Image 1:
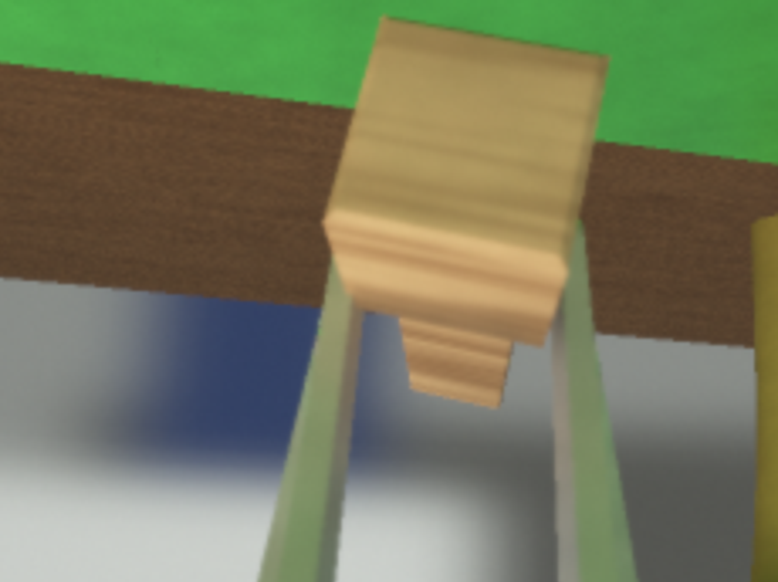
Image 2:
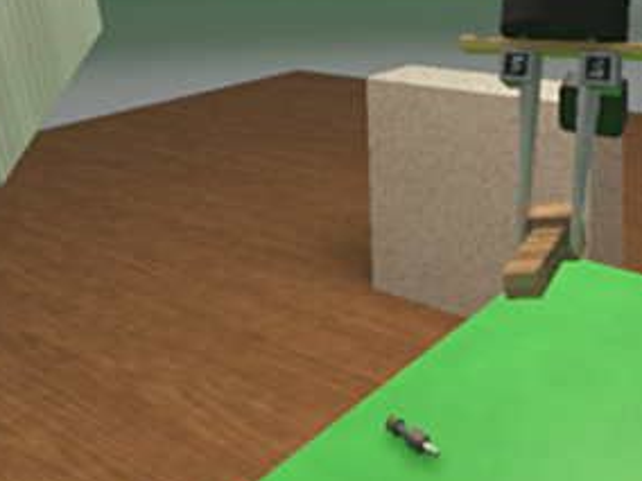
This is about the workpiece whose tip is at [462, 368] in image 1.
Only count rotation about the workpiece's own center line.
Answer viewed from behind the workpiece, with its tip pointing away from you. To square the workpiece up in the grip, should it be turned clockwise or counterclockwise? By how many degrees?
11° counterclockwise
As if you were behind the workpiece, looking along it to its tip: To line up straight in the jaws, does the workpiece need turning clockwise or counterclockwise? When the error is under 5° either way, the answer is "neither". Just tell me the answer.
Counterclockwise
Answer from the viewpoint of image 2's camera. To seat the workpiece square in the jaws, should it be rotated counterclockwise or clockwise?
Clockwise
